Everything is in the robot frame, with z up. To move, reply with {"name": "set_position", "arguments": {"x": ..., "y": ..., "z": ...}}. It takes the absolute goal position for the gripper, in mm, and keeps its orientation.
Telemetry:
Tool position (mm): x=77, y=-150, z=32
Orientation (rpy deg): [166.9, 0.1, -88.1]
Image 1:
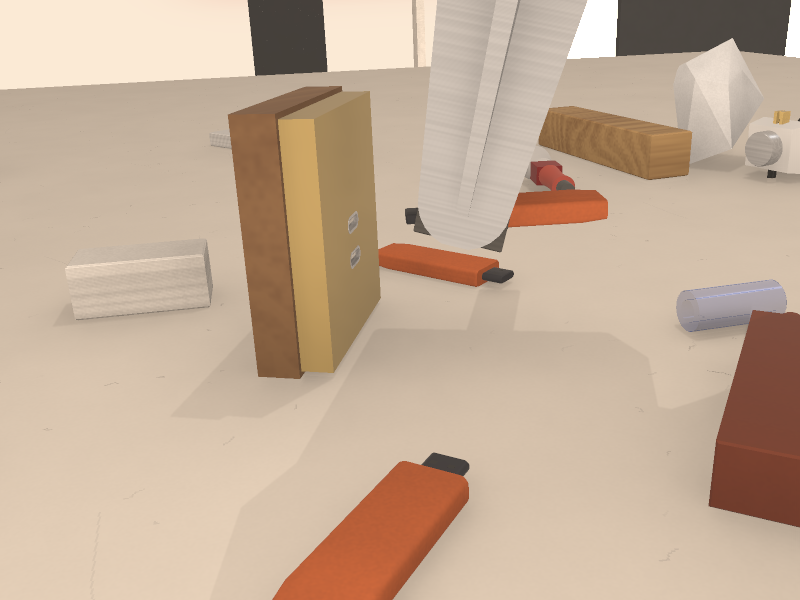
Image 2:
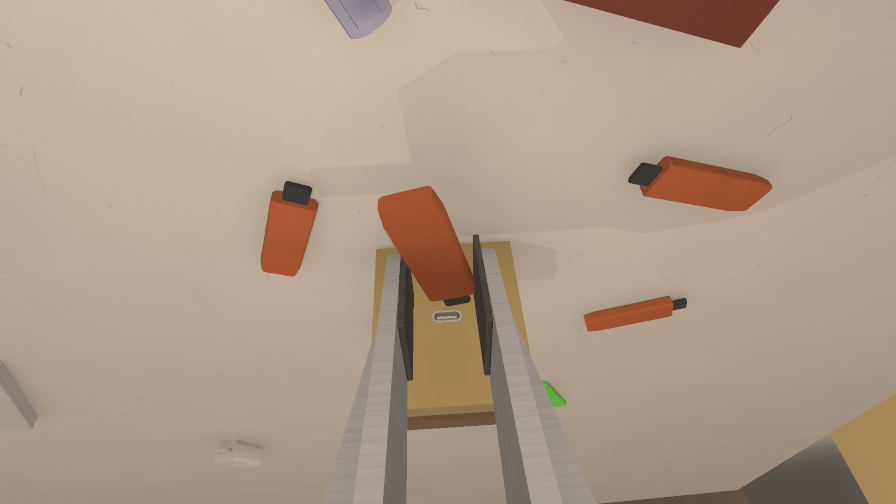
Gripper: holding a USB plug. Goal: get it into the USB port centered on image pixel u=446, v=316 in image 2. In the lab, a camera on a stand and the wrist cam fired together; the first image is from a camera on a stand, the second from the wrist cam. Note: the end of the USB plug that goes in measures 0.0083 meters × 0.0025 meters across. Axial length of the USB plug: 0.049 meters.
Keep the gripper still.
{"name": "set_position", "arguments": {"x": 77, "y": -150, "z": 32}}
